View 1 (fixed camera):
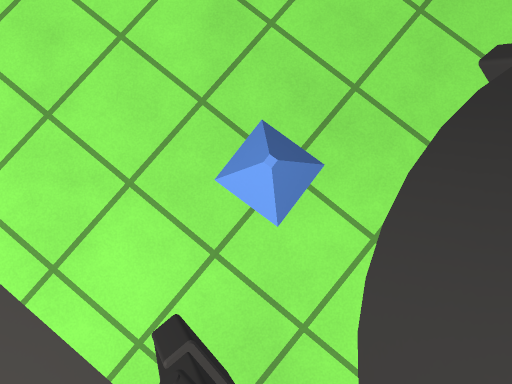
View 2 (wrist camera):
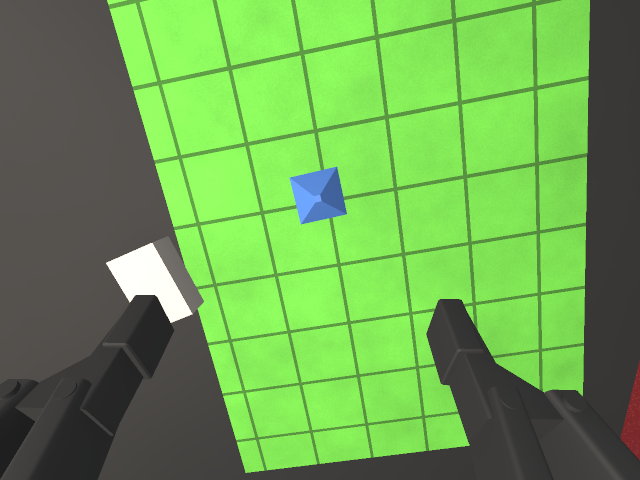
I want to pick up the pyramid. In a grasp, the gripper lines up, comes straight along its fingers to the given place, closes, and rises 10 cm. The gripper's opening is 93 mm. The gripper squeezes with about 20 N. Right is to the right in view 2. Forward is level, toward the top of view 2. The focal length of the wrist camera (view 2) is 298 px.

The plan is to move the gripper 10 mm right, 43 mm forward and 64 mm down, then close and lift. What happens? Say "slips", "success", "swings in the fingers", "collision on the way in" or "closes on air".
slips
